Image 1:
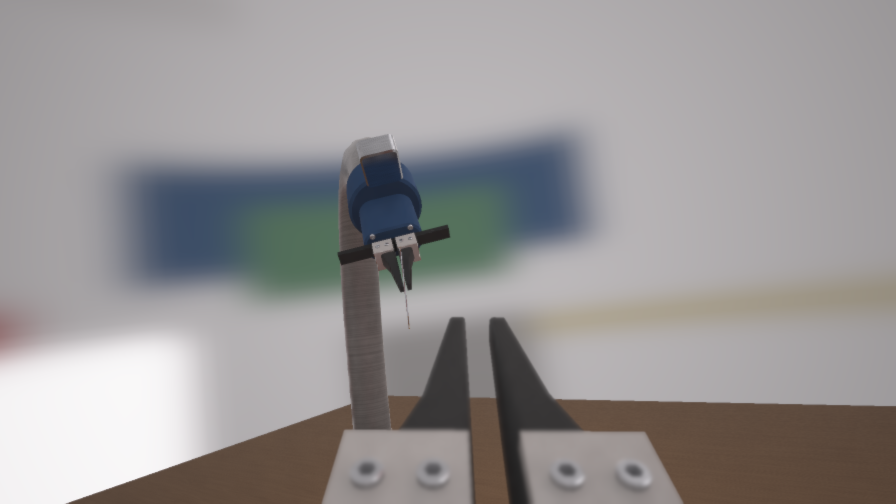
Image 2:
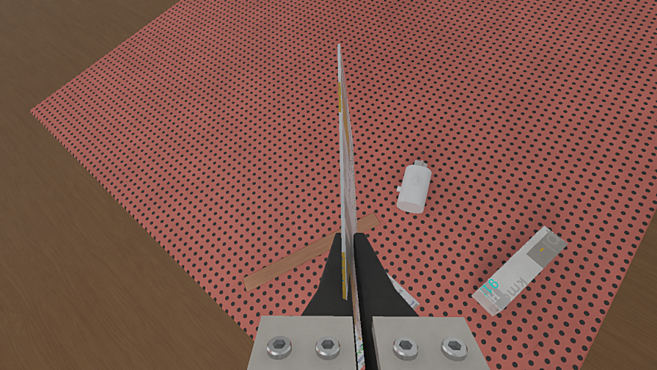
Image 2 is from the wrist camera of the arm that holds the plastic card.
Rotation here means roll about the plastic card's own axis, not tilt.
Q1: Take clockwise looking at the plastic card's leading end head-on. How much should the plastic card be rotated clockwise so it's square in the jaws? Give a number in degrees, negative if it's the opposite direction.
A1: -8
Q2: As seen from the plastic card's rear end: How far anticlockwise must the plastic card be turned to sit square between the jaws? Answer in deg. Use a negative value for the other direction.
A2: -8
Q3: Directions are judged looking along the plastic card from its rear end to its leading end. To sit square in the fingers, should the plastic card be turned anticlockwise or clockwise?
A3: clockwise
